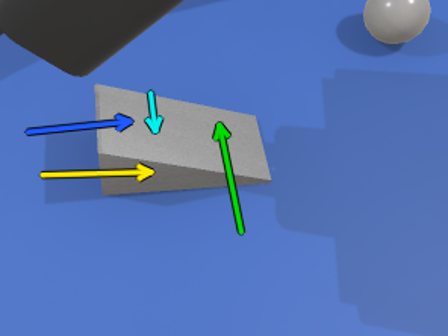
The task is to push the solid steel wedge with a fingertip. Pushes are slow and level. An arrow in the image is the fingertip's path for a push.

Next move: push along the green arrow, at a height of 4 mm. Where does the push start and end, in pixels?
From (241, 232) to (219, 125)

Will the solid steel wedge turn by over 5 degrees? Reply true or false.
true
